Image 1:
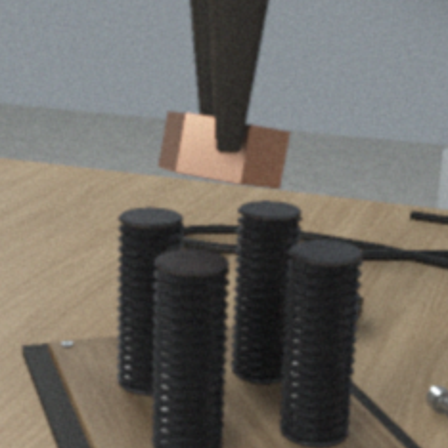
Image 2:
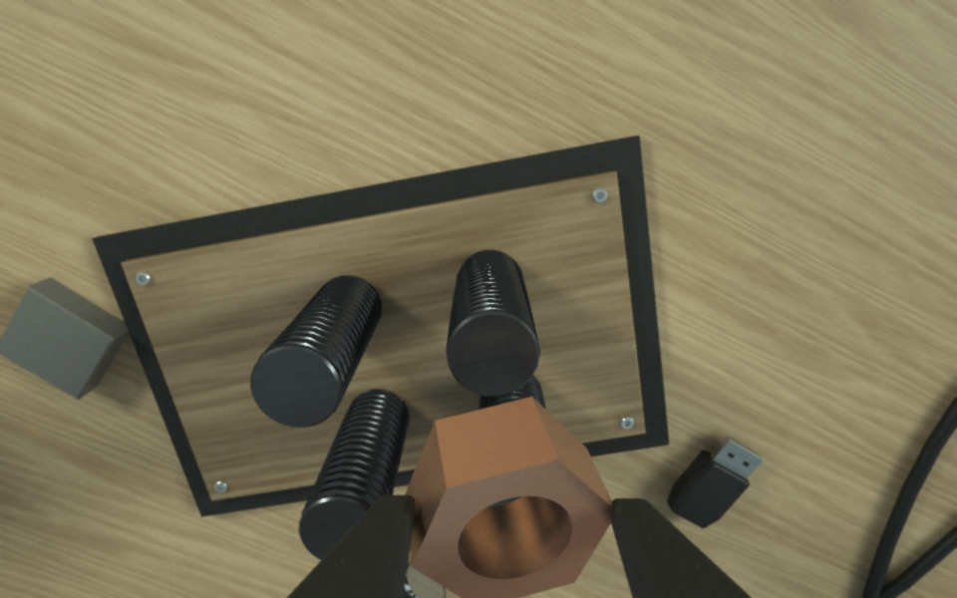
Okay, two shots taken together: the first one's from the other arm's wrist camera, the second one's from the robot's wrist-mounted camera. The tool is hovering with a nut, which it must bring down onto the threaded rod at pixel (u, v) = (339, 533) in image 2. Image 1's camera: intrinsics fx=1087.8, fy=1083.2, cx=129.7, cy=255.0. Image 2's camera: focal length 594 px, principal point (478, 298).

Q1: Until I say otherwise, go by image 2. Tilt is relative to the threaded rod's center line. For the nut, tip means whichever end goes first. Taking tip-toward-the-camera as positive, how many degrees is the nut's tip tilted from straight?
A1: 8 degrees

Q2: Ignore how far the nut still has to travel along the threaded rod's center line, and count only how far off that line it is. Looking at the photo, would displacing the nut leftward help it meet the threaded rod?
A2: Yes

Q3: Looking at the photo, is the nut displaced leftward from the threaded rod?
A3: No

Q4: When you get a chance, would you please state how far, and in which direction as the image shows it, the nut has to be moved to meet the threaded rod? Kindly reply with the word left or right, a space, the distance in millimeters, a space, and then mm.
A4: left 30.4 mm

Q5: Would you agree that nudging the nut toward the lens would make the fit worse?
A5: Yes

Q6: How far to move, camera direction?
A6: 30.8 mm away from the camera.

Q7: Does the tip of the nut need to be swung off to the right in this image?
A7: Yes.

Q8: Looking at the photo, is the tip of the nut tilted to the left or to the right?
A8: To the left.

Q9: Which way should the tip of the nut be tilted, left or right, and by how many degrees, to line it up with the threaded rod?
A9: Right, 12 degrees
